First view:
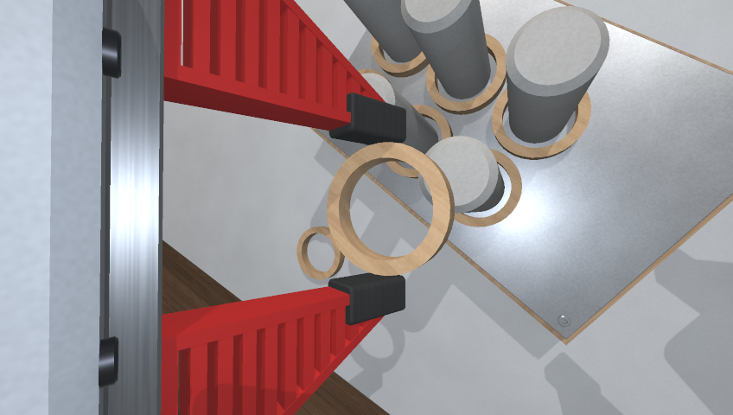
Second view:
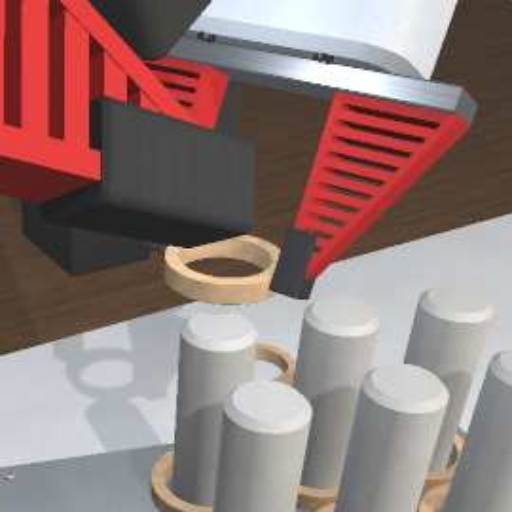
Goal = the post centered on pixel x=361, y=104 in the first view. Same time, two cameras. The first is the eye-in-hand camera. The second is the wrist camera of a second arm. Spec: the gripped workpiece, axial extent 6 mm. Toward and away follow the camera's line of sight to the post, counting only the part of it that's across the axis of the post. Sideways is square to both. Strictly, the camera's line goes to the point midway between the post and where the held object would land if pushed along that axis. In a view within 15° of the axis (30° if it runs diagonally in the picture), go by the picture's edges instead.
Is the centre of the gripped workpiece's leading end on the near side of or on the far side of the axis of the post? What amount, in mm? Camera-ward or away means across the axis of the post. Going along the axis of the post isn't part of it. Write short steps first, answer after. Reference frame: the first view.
The first view: leading end at (391, 208), post at (361, 104)
The second view: leading end at (223, 277), post at (342, 311)
Let g be the gap along the axis, d the offset away from the first view's camera, and s the offset downward in the first view
s ≈ 24.7 mm
In the first view it looks -21.8 mm out along the axis: 0.55 g + 0.81 d - 0.19 s = -21.8
In the second view it looks 4.7 mm out along the axis: 0.89 g + 0.33 d + 0.33 s = 4.7
Solving: g = 5.3 mm, d = -24.7 mm
Answer: Near side, 24.7 mm
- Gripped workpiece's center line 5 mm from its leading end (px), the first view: (384, 208)
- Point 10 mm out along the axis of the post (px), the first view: (344, 93)
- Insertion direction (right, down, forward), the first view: [0.45, 0.01, 0.90]
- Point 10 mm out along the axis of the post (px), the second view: (348, 279)
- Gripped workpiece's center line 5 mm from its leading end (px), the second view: (225, 261)
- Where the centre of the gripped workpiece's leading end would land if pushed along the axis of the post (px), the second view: (222, 293)
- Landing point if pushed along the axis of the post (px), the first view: (397, 208)
